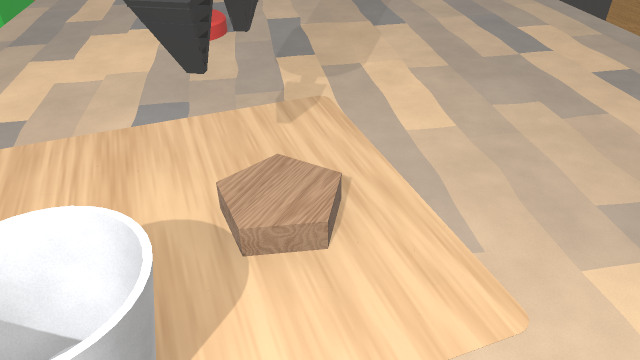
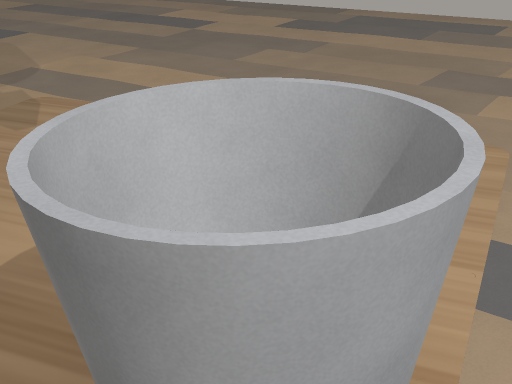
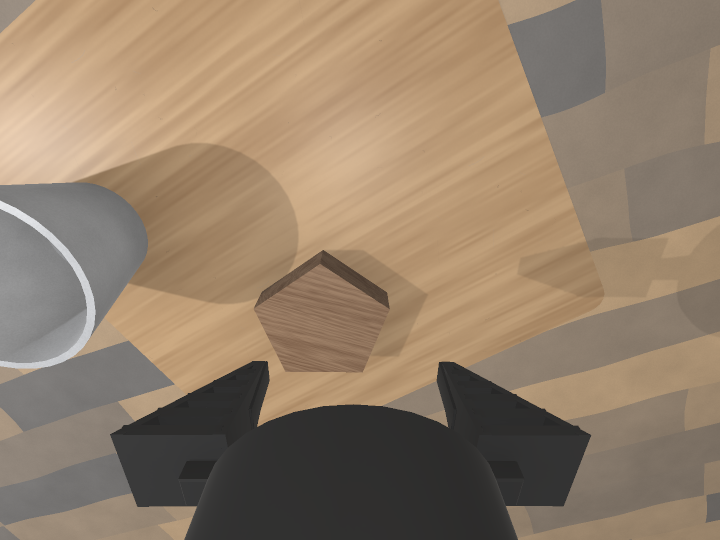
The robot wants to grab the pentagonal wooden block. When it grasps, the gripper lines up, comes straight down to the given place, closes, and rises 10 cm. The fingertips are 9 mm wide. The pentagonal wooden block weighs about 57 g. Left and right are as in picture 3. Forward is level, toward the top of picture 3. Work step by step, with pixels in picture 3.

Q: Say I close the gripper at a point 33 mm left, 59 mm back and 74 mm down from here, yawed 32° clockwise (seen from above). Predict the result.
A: Open fingertips: [256, 344] and [345, 388]
Their height above the table: 29 mm
Way in: clear.
Between the pads: nothing. They close 8 mm short of it.
Answer: The fingers miss it, and close on air.
